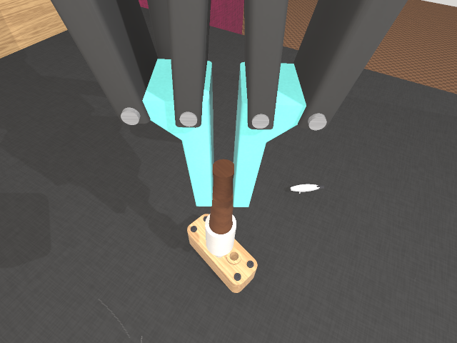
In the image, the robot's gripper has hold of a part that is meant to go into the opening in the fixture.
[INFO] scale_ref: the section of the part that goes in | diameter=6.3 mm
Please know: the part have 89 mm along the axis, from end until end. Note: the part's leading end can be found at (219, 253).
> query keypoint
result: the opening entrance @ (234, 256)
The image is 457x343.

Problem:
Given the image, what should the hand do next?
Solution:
Shift the part 11 mm right and 8 mm away from the camera. Then slide it straight in.

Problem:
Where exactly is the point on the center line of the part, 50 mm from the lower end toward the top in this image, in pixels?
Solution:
(221, 215)

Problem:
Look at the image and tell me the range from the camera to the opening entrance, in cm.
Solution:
20.7 cm

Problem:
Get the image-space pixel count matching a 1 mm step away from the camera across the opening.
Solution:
1.3

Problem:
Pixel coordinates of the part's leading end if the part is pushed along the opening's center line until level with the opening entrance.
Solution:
(219, 265)

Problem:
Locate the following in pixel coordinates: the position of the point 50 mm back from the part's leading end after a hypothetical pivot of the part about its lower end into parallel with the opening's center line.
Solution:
(219, 215)
